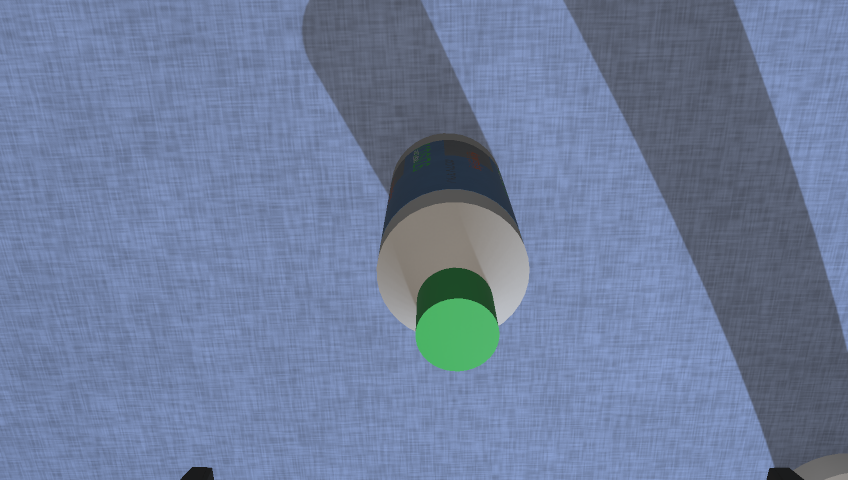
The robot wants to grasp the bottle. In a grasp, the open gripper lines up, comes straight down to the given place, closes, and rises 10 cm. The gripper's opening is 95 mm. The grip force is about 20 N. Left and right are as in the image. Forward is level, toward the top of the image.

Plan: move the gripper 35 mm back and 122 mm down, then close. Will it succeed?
Yes.

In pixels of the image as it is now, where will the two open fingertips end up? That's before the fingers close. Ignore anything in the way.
[326, 313] and [590, 313]

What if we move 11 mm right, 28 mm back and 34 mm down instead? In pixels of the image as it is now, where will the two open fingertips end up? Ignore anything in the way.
[318, 467] and [722, 468]

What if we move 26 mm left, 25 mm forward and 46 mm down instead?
[148, 240] and [575, 239]

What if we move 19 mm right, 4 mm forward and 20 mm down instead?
[335, 390] and [816, 390]
